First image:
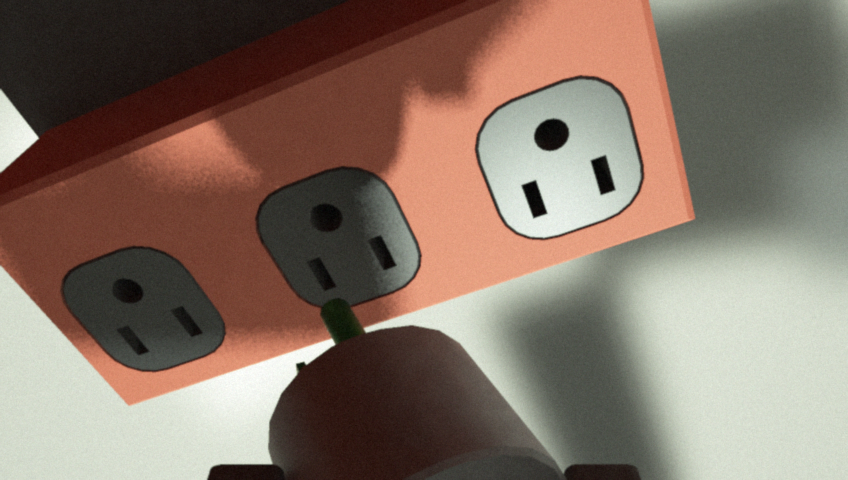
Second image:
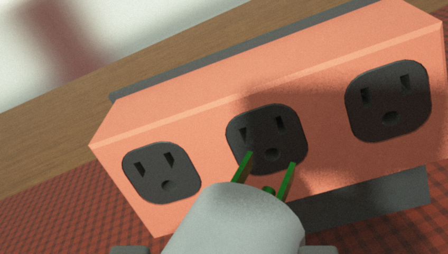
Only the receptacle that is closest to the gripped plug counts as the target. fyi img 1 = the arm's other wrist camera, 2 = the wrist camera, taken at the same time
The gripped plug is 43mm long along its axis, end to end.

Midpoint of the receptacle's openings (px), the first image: (340, 243)
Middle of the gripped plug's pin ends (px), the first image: (337, 340)
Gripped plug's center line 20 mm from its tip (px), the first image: (380, 420)
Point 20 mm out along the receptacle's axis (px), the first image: (330, 310)
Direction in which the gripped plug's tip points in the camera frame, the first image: [-0.40, -0.42, 0.82]
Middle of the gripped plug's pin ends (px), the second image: (270, 176)
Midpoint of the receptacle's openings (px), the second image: (267, 142)
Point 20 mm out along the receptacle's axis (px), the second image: (272, 177)
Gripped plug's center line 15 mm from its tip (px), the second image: (253, 213)
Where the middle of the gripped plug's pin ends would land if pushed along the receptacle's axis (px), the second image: (264, 134)
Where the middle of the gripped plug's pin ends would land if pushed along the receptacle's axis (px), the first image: (347, 257)
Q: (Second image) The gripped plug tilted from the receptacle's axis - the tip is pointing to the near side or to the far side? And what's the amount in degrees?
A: 1° to the near side
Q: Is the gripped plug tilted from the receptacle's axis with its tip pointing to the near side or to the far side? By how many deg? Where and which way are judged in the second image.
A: 1° to the near side
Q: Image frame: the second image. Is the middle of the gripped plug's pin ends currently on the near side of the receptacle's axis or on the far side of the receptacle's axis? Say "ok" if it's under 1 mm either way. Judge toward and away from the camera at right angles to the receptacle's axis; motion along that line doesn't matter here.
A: Near side
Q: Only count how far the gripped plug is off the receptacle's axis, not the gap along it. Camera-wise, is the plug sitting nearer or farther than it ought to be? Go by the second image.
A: nearer
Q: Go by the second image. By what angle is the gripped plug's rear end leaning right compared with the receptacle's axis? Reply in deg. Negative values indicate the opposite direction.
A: -23
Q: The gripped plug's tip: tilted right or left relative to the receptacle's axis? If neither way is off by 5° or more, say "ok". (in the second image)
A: Right
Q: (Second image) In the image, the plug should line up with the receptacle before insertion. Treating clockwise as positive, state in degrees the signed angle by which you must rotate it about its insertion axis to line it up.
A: -22°
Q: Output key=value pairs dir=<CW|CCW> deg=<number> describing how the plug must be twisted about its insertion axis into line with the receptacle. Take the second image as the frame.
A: dir=CCW deg=22
